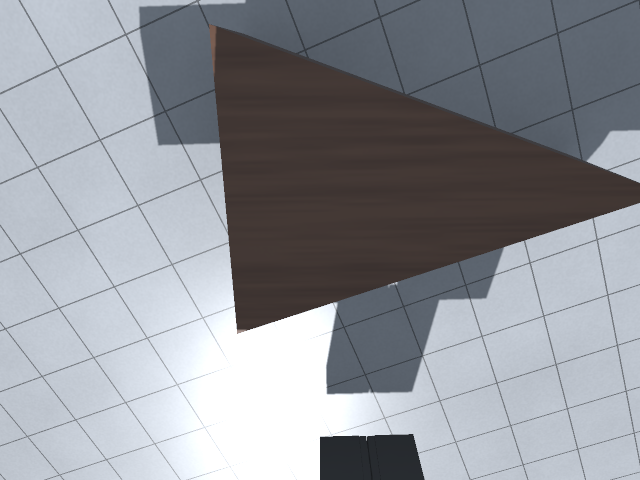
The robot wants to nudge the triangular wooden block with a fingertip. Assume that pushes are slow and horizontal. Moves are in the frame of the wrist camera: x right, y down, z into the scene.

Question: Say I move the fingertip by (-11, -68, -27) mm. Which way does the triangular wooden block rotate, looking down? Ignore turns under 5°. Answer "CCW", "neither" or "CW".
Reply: CW
